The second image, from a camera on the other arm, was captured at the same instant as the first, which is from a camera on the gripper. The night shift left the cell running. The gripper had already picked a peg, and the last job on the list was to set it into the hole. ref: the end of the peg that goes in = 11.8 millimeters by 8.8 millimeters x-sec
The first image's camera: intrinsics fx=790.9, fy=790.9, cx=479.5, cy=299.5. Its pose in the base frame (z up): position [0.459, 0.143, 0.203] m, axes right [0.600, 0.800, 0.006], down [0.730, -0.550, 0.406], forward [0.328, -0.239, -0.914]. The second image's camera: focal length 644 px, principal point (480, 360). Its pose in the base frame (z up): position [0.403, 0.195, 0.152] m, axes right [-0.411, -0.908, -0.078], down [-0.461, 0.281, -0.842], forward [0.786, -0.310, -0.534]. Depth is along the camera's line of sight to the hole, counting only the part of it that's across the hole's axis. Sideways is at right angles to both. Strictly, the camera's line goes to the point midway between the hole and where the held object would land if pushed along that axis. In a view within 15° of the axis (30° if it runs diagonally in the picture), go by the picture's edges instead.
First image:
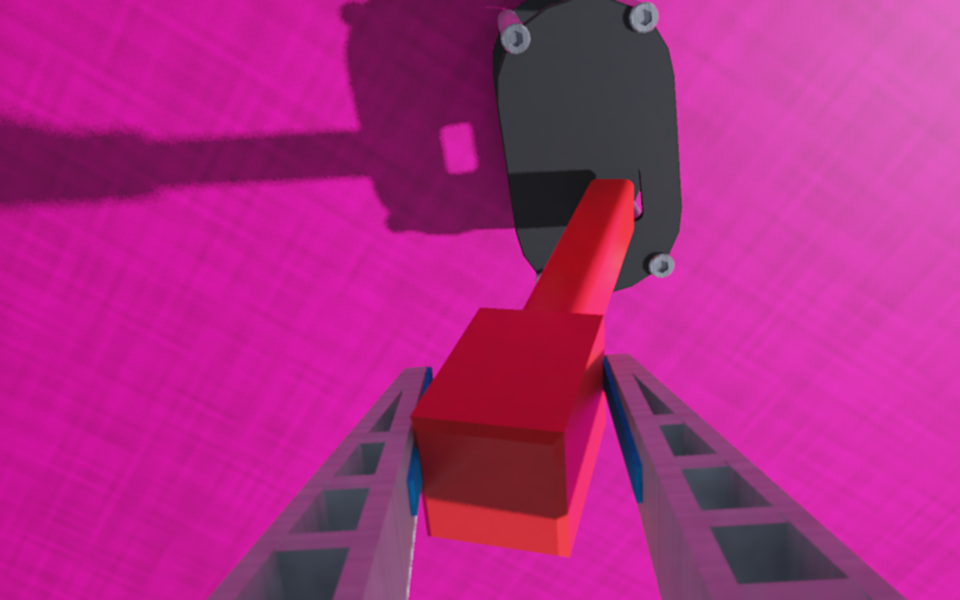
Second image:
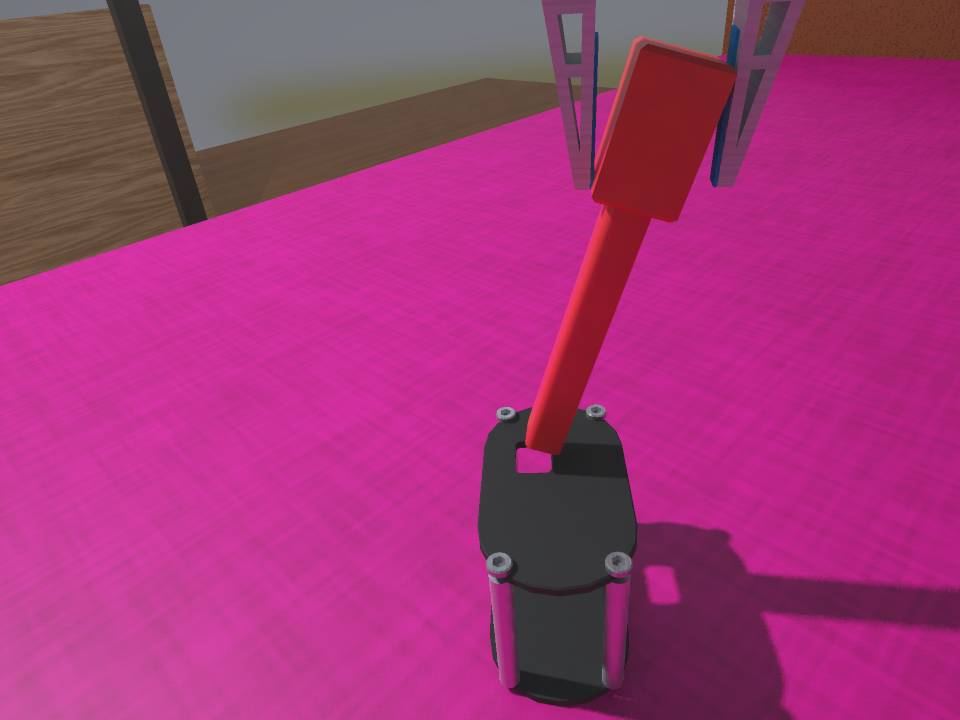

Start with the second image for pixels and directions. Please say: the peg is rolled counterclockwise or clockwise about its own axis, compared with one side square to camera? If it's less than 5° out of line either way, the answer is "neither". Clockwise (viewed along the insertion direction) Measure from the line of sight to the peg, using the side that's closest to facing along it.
counterclockwise
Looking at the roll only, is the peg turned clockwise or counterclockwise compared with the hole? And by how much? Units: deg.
clockwise, 4.5°
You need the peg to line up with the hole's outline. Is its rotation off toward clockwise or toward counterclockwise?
It's off toward clockwise.
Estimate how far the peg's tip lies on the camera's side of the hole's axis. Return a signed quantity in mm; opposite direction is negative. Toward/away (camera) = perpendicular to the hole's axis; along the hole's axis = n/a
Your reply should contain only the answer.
0.1
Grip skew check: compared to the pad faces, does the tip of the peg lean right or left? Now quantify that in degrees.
left, 16.4°
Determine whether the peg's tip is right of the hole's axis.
yes
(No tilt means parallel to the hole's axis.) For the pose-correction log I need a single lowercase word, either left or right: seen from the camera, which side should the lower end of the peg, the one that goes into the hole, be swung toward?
right
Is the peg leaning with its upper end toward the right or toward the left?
Its upper end is leaning toward the right.
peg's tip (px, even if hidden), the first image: (611, 206)
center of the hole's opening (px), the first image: (620, 196)
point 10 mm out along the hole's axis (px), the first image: (628, 210)
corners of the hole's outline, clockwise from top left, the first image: (595, 171), (639, 164), (644, 220), (601, 226)
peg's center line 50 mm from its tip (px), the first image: (563, 320)
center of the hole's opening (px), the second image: (533, 456)
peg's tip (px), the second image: (543, 438)
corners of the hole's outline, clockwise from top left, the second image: (515, 441), (550, 440), (551, 472), (514, 473)
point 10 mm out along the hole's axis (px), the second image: (531, 425)
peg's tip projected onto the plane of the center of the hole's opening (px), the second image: (543, 456)
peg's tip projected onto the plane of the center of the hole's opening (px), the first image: (607, 198)
